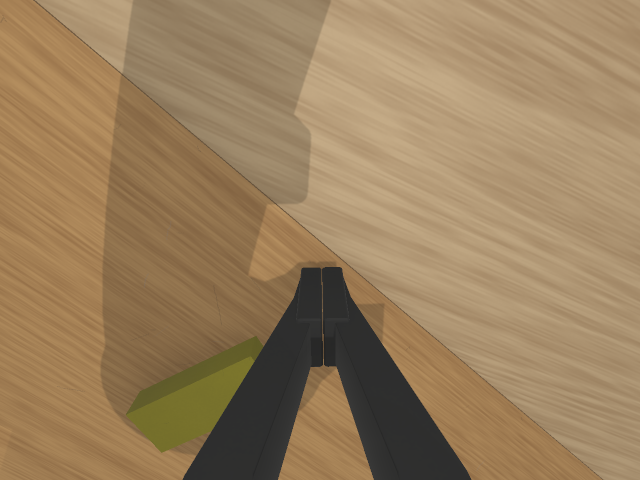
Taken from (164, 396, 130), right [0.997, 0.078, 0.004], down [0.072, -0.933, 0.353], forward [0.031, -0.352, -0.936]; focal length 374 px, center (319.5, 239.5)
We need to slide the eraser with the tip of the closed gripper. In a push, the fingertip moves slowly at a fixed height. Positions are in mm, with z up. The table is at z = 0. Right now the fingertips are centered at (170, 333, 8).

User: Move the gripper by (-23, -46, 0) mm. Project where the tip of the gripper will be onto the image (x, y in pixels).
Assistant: (255, 384)

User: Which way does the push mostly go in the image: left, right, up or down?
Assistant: down

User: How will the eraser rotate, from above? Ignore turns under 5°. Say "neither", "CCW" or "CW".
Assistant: CW

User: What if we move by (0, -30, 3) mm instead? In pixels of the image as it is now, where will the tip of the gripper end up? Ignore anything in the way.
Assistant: (315, 360)

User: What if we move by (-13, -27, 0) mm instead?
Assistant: (283, 347)
